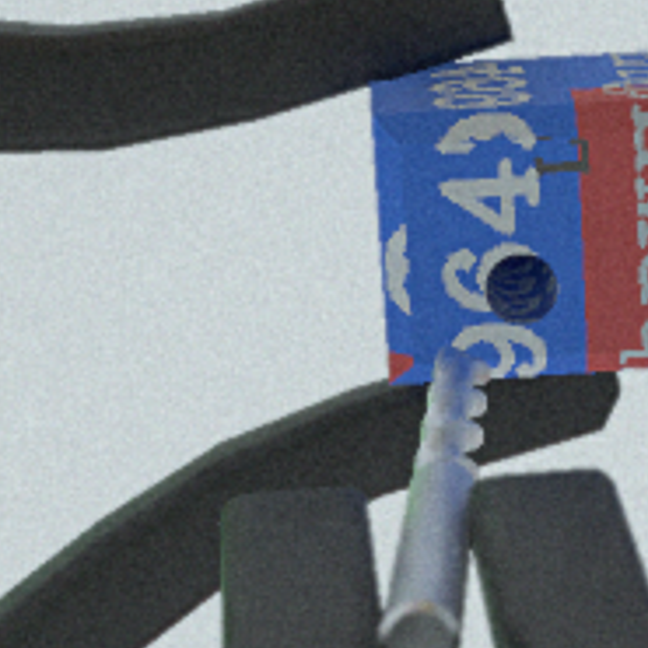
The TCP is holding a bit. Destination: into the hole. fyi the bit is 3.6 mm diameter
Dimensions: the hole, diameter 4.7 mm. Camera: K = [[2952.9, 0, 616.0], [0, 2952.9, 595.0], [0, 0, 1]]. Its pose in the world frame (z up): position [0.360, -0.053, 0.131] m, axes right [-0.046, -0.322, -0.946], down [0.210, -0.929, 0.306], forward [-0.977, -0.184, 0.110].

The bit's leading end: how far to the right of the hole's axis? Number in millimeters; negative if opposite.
-4

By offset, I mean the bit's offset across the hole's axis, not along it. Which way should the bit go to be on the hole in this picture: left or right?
right

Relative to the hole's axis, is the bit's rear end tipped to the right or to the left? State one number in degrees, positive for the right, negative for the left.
-3

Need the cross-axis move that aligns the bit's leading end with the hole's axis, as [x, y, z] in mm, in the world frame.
[0.0, 2.1, -4.9]

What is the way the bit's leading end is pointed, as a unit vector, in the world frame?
[-1.00, 0.08, 0.04]

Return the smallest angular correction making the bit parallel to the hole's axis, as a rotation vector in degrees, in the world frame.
[0, 2, -6]

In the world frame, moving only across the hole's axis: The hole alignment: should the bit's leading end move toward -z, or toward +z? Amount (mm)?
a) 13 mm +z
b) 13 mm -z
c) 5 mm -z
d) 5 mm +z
c

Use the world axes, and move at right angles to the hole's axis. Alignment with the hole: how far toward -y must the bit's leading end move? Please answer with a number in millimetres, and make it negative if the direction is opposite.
-2

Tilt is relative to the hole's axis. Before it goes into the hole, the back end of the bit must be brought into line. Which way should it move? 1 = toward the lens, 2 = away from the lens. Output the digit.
2

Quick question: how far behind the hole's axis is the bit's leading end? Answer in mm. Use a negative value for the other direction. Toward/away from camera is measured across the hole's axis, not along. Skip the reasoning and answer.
3

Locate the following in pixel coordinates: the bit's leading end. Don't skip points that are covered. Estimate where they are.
[463, 365]

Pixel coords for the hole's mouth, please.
[521, 289]

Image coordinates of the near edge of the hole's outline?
[515, 253]

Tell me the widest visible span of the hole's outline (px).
74 px

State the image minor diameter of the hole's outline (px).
71 px

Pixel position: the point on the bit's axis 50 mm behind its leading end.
[429, 579]

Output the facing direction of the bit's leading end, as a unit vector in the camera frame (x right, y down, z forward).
[-0.02, -0.27, 0.96]

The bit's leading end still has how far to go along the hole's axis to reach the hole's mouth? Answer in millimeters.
Unclear from nearly end-on: probably 0 to 17 mm. A look from the side would help.
